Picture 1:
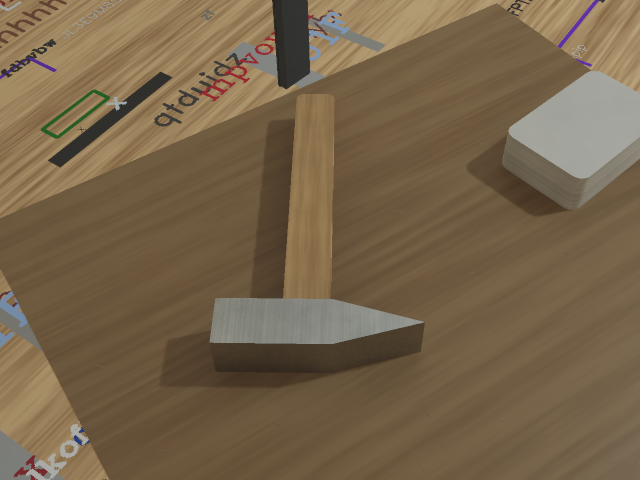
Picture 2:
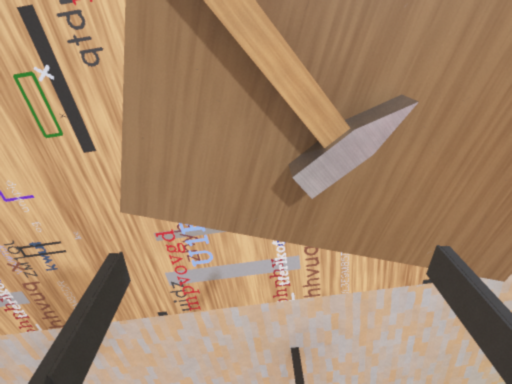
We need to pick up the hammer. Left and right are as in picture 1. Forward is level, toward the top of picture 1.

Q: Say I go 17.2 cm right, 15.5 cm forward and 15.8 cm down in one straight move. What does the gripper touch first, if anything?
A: The bar of soap
